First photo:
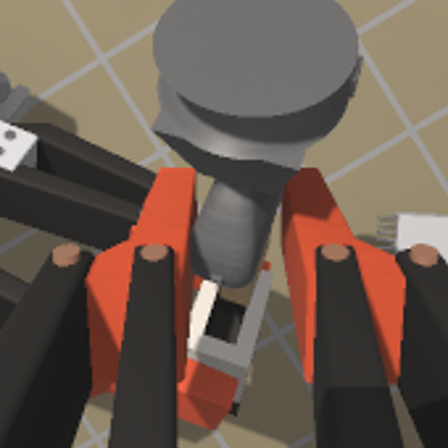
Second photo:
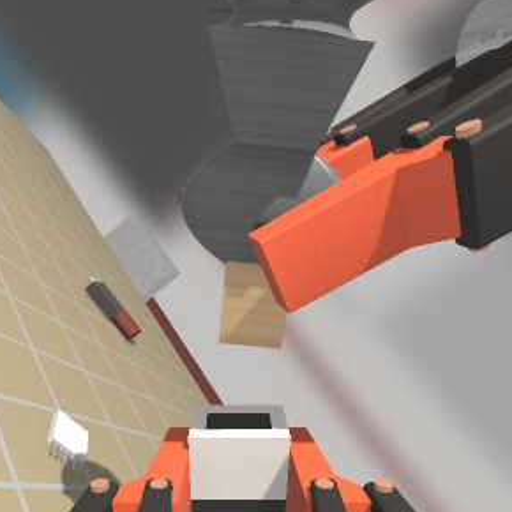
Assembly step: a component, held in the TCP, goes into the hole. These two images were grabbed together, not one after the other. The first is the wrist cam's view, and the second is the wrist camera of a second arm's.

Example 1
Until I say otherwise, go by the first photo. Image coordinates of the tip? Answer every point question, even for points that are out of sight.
(245, 271)

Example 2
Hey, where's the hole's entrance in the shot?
(229, 307)

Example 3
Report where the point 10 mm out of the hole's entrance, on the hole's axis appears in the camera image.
(232, 290)

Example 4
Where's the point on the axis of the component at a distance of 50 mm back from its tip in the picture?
(250, 159)

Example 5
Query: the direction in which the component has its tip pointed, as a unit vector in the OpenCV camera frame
[0.01, 0.70, 0.71]

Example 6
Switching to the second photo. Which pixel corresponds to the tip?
(249, 341)

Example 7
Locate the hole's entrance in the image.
(238, 420)

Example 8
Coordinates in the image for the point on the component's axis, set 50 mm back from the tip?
(272, 164)

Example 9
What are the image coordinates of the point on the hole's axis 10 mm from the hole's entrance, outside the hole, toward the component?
(238, 393)

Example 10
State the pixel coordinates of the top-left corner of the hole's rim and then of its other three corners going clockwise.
(207, 412), (269, 412), (272, 428), (205, 428)

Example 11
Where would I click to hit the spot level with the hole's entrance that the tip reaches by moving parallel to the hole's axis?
(248, 415)

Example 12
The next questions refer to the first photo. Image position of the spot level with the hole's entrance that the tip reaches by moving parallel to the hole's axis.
(236, 320)

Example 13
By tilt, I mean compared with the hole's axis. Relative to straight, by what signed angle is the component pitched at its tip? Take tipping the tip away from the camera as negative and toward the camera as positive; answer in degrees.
-5°

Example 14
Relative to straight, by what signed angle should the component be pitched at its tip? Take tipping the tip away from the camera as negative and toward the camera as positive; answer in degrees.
+5°

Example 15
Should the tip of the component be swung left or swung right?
It should be swung left.

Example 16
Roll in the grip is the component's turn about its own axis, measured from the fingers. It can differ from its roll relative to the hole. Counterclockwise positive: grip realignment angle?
+19°

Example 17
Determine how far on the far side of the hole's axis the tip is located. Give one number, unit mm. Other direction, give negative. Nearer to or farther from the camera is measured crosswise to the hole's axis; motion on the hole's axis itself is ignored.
-3.7

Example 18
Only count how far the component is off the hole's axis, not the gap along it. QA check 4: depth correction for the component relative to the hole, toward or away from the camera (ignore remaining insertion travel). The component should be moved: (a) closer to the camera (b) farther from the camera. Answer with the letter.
b

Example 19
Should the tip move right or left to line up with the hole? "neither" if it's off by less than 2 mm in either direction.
Left

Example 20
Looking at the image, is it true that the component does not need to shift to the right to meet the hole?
Yes
